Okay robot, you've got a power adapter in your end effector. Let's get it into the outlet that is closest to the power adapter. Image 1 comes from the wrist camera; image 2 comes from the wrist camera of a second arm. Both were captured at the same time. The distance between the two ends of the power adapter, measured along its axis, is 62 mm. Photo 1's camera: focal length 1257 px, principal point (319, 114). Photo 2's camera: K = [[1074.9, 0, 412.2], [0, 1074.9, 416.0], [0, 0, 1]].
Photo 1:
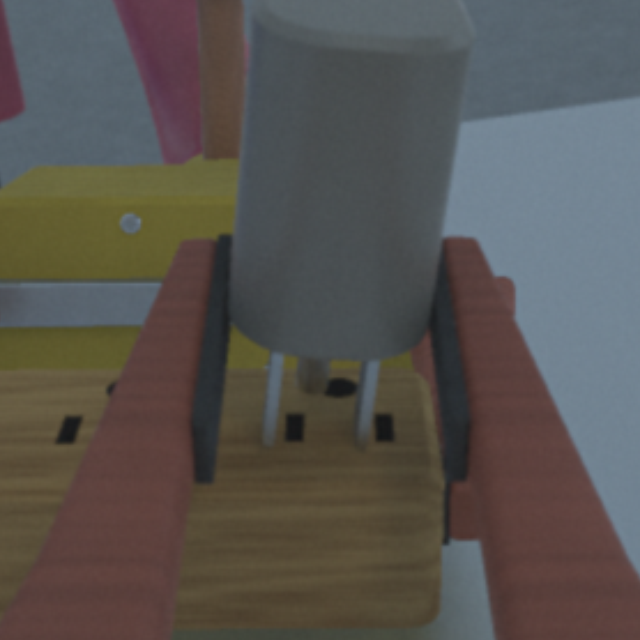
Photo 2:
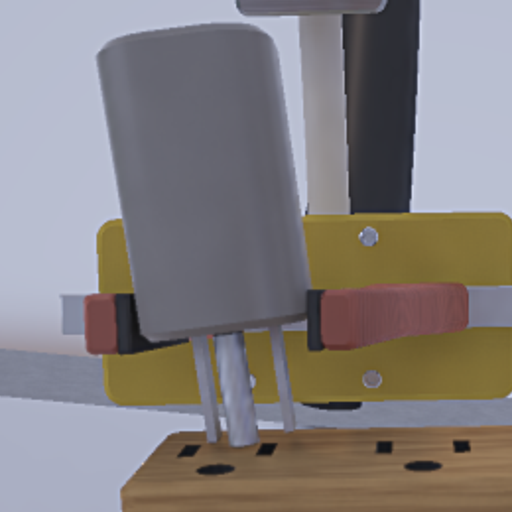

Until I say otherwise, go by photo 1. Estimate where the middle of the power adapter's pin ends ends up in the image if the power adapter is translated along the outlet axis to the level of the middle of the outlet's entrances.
(312, 423)
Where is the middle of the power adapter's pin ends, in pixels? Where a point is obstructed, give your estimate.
(312, 412)
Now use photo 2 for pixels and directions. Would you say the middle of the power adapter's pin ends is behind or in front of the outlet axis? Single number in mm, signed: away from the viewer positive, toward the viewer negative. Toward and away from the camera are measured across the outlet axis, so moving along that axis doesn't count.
3
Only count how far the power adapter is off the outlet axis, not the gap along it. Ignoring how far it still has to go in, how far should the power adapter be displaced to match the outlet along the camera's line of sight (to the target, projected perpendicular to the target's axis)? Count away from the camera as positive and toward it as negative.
-3 mm
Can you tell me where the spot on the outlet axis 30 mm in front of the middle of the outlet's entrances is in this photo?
(210, 270)
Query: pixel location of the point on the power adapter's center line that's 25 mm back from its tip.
(226, 287)
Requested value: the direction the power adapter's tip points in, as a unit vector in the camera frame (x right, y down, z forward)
[0.13, 0.98, 0.13]
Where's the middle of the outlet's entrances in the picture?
(222, 458)
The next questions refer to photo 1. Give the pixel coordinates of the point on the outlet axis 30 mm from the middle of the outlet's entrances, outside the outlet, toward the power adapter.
(337, 217)
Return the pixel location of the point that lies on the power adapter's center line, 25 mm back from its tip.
(331, 261)
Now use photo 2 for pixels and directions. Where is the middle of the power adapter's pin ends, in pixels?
(249, 440)
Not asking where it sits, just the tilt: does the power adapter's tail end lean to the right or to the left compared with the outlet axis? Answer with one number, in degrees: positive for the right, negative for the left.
-5
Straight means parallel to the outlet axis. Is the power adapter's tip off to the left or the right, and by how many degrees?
The right, 5°
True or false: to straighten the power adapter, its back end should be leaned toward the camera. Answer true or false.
true
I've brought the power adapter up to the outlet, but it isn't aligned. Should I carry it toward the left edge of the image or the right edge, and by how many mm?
The left edge, 5 mm
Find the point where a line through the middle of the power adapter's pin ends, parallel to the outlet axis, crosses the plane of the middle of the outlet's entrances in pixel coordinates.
(250, 451)
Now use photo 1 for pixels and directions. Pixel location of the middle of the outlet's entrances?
(339, 408)
